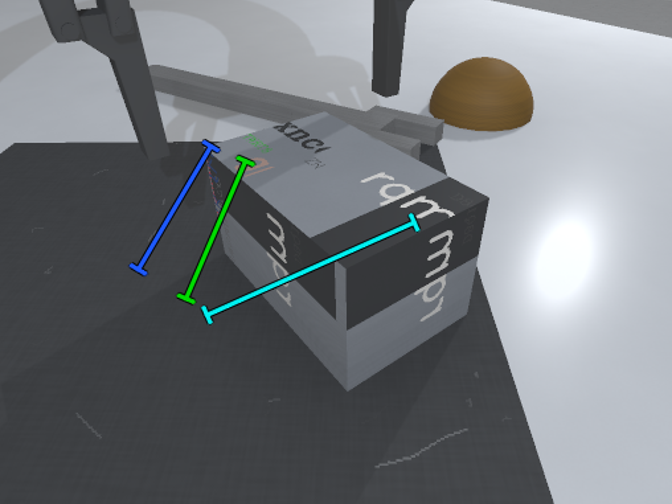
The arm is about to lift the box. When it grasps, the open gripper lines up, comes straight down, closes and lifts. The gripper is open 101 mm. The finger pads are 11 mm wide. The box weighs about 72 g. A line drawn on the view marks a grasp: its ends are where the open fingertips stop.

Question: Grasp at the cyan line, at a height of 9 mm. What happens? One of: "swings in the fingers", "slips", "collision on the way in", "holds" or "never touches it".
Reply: holds
